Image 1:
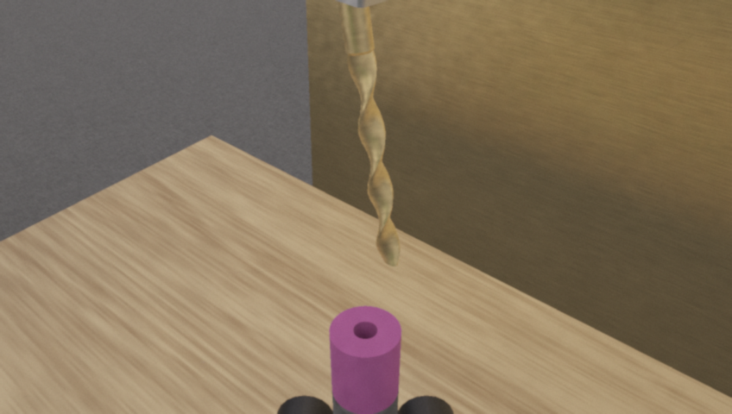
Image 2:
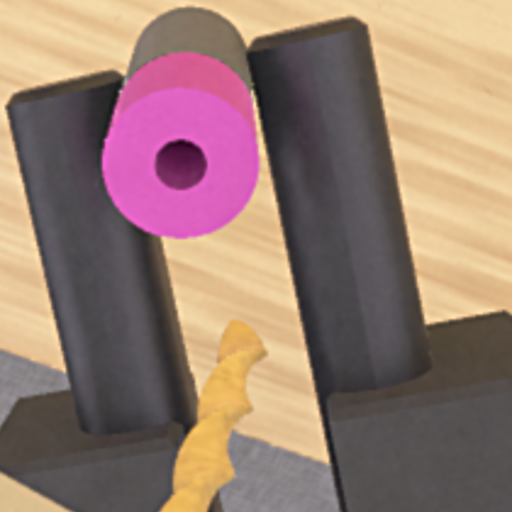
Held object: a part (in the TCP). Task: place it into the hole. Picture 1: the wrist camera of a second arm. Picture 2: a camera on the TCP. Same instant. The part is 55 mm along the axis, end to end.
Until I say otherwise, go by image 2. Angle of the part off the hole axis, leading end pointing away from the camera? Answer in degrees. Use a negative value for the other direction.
-0.1
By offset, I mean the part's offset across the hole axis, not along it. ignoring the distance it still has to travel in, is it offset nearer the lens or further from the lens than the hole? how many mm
further from the lens, 7 mm
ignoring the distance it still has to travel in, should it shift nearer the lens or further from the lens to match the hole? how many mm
nearer the lens, 7 mm
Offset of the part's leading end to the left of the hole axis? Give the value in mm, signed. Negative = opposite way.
-5
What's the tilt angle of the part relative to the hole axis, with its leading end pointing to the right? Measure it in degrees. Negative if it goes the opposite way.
8.3
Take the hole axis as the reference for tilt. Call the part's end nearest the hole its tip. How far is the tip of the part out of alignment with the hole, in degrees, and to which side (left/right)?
8.3 degrees, right
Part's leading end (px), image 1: [390, 261]
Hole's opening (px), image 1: [365, 330]
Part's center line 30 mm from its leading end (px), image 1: [360, 54]
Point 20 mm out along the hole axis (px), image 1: [365, 238]
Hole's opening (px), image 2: [180, 164]
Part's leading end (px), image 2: [247, 338]
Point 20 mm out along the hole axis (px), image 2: [173, 243]
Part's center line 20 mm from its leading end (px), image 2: [203, 475]
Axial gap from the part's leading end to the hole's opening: 21 mm
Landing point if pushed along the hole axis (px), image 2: [242, 240]
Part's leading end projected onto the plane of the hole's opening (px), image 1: [387, 362]
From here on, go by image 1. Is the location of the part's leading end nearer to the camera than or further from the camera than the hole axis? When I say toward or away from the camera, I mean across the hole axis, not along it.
Nearer
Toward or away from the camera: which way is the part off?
Toward the camera
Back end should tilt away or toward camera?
toward
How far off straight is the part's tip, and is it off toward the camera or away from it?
1.5°, toward the camera
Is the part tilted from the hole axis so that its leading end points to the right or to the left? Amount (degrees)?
Right, 8.1 degrees
